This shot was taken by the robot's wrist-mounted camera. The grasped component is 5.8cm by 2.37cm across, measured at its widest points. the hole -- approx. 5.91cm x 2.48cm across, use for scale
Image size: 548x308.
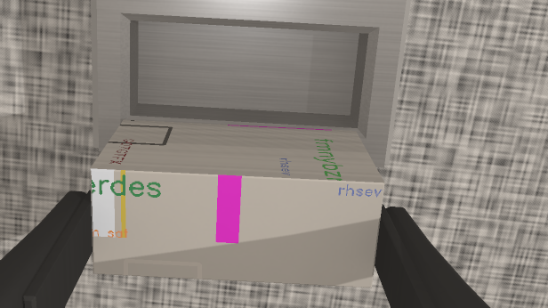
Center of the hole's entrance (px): (246, 77)
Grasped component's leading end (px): (237, 168)
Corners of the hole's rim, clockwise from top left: (128, 21), (370, 35), (359, 130), (128, 117)
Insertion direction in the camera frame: [0.02, -0.26, 0.97]
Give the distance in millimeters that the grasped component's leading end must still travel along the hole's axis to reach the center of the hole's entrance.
Unclear when looking along the axis: probably 0 to 8 mm. A side view would settle it.
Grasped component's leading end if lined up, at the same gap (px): (246, 80)
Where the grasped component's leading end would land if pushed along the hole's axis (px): (237, 163)
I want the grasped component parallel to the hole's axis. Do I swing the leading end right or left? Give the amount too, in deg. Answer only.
0°
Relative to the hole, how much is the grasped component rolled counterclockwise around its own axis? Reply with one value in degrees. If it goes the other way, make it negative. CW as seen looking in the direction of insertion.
1
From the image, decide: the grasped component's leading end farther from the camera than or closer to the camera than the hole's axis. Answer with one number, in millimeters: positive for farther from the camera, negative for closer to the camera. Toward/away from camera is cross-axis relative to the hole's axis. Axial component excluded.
23
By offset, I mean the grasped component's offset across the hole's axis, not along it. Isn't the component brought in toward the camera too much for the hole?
No
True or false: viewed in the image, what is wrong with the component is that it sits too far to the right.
False
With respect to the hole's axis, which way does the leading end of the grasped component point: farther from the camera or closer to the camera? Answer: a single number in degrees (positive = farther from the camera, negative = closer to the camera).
0
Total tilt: 0°
